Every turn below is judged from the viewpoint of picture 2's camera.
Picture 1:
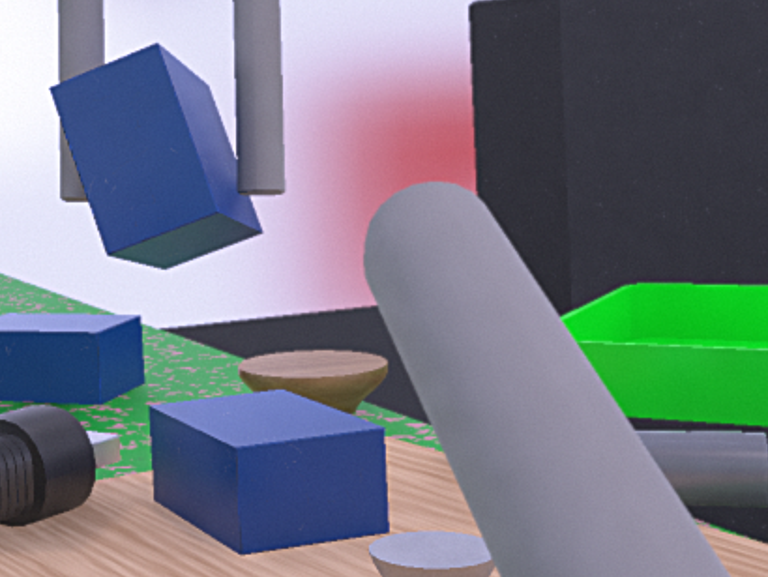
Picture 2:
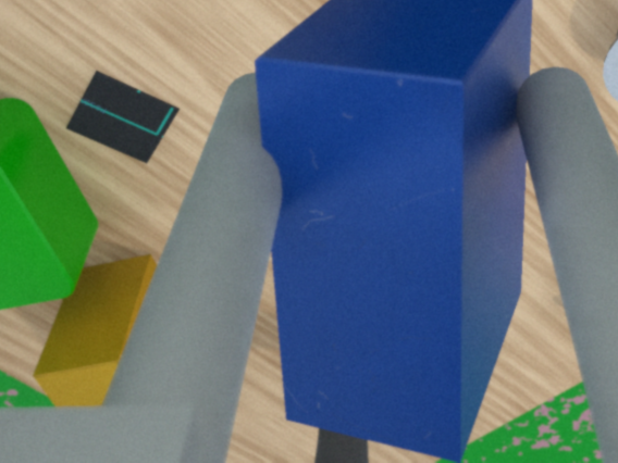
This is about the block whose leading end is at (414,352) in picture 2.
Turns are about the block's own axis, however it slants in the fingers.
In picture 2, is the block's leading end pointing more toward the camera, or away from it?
away
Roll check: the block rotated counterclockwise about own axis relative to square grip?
no
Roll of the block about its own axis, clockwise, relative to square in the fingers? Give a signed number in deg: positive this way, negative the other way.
19
